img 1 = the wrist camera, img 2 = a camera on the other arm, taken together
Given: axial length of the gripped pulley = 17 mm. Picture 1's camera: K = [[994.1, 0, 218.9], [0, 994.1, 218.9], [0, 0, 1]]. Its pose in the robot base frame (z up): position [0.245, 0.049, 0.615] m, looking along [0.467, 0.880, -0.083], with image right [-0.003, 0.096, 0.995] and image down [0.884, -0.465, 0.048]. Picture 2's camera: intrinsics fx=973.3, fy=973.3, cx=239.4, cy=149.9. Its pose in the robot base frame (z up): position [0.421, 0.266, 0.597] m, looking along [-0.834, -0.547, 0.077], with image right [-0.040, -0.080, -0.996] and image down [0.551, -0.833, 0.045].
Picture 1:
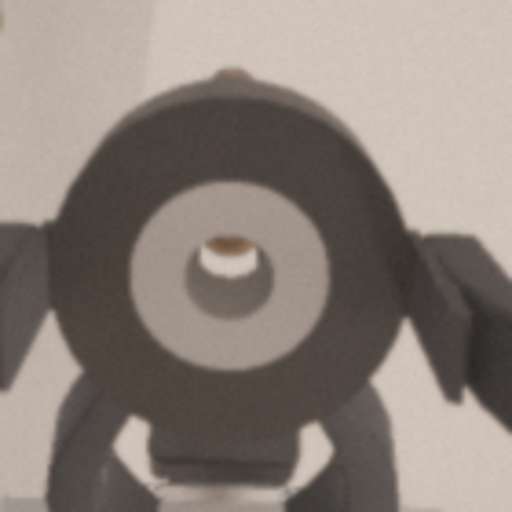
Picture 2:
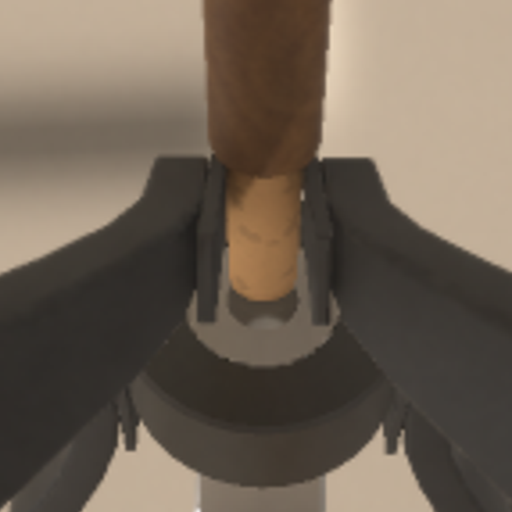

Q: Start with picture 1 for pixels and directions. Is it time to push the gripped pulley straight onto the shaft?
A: Yes. It's lined up and straight, so slide it straight on.

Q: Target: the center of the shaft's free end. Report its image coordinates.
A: (230, 228)

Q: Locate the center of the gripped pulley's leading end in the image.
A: (230, 237)

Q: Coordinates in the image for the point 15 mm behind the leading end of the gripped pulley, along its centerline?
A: (229, 273)

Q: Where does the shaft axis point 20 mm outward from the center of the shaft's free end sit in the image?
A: (229, 275)

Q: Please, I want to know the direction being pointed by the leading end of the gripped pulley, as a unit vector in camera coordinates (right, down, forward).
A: [0.02, -0.27, 0.96]

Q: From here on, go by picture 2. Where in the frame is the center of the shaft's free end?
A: (262, 281)

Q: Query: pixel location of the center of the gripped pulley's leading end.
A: (262, 299)

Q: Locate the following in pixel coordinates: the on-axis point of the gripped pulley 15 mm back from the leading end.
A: (261, 354)

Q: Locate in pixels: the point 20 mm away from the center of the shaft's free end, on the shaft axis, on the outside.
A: (261, 356)

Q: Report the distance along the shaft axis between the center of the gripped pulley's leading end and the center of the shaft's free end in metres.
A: 0.005 m

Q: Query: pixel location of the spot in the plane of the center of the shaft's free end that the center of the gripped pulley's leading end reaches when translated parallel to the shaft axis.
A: (262, 281)

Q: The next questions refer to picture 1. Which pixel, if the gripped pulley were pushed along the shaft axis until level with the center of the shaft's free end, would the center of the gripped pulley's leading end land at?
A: (230, 228)
